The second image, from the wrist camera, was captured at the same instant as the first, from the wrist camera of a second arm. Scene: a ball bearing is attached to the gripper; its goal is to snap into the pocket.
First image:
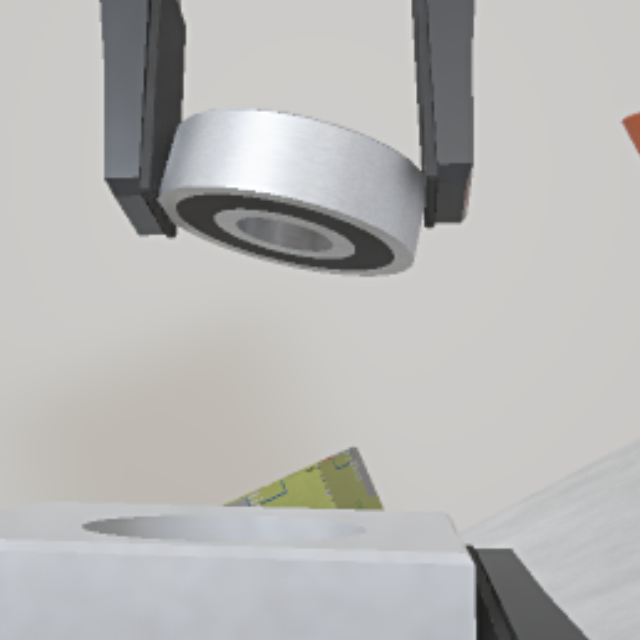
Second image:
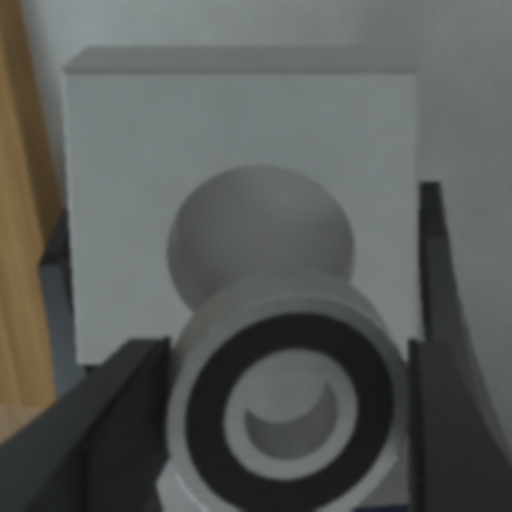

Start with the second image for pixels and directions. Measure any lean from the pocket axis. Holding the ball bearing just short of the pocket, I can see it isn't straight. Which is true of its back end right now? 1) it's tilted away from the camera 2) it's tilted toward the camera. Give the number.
2

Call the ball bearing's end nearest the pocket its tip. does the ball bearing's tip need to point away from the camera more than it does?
no

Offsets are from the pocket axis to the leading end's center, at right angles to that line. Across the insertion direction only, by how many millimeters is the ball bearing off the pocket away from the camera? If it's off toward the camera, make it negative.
+1 mm

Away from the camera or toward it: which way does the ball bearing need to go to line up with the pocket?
toward

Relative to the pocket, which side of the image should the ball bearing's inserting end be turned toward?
Right

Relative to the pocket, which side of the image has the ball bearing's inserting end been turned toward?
Left
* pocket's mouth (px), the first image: (225, 526)
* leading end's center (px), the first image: (284, 235)
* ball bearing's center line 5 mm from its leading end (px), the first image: (294, 194)
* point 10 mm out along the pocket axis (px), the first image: (229, 433)
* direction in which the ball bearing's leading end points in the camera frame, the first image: [-0.22, 0.92, -0.32]
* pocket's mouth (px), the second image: (261, 254)
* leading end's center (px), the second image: (282, 379)
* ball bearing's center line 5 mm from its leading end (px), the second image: (287, 398)
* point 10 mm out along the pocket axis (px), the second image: (255, 283)
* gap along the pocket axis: 32 mm
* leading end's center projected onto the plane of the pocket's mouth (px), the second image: (297, 266)
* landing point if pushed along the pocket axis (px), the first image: (276, 530)

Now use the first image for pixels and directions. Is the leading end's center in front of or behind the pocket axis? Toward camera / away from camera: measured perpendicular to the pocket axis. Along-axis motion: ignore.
in front

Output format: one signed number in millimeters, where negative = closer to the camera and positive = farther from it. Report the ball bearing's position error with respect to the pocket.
-3
